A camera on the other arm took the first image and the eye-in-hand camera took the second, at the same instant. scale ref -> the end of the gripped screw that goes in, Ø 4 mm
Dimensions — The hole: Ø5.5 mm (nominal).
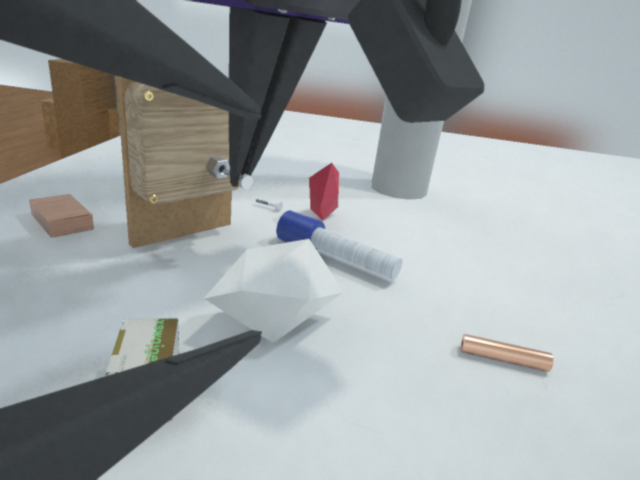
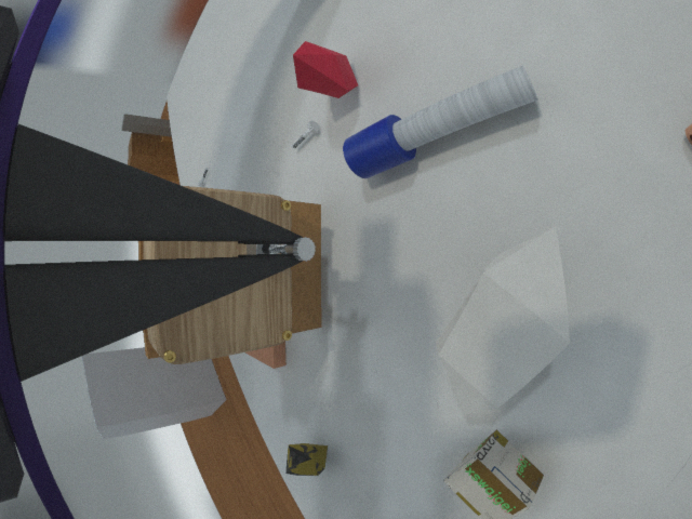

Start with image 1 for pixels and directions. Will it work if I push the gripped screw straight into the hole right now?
Yes. It's lined up and straight, so guide it straight in.
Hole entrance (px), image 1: [222, 169]
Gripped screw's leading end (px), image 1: [225, 171]
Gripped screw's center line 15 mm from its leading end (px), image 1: [237, 177]
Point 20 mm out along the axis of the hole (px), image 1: [239, 177]
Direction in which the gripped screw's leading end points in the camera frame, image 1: [-0.70, -0.38, 0.61]
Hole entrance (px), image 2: [268, 249]
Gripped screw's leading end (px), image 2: [272, 249]
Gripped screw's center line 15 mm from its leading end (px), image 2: [290, 249]
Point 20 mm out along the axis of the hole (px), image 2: [292, 249]
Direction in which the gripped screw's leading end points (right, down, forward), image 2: [-0.72, -0.03, 0.70]
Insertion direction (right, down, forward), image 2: [-0.72, -0.02, 0.70]
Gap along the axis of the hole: 3.1 mm
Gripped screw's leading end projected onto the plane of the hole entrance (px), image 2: [268, 249]
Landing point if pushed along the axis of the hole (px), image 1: [222, 170]
